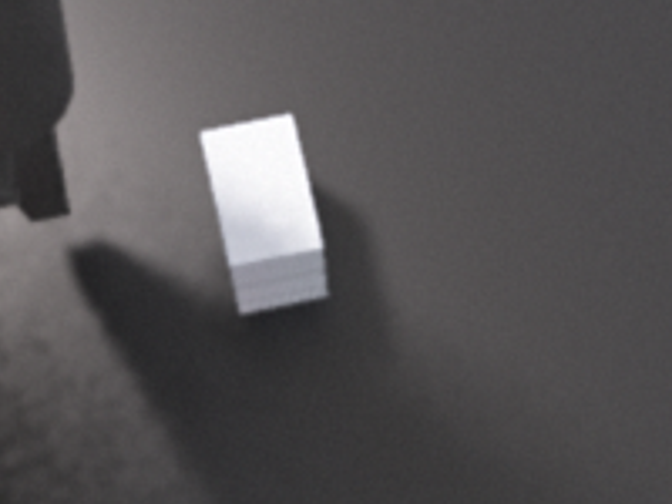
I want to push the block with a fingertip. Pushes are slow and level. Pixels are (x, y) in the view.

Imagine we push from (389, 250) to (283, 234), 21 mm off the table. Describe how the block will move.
It slides, and turns clockwise by about 20° (seen from above).
